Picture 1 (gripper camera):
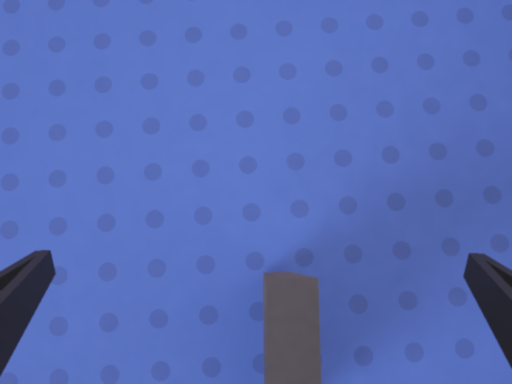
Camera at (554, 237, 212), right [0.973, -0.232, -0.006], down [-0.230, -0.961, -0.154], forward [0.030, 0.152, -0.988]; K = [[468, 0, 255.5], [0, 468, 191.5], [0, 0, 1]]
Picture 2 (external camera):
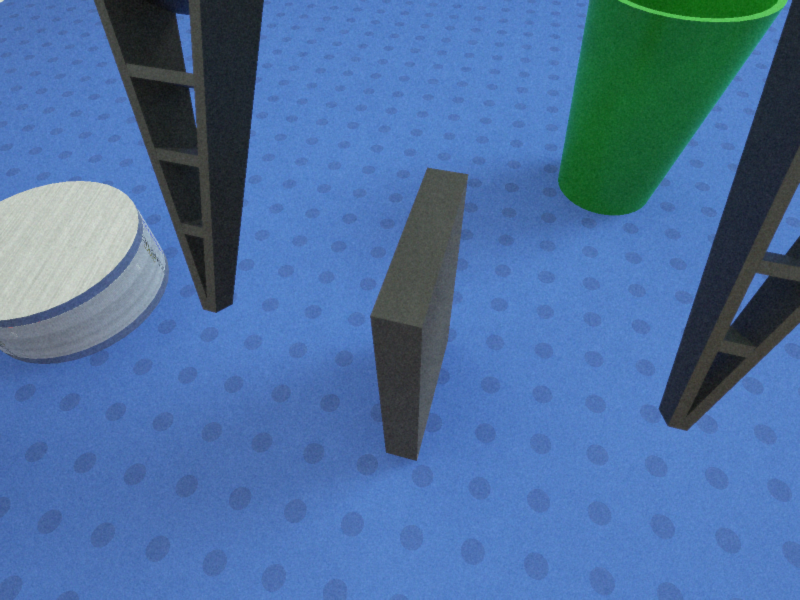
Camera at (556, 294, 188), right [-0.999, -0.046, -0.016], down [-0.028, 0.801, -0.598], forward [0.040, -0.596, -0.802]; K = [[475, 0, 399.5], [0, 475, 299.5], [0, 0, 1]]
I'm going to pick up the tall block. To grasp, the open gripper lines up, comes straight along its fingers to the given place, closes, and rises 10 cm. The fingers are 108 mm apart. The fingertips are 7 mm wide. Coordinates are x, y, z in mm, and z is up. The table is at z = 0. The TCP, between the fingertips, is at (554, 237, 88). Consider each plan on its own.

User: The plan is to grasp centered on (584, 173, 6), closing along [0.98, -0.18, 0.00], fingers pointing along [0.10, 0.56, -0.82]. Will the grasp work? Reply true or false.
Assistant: false

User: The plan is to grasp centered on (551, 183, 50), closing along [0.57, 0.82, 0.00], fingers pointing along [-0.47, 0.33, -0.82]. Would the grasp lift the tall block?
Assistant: No.

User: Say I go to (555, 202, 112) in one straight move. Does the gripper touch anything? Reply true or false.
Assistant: false
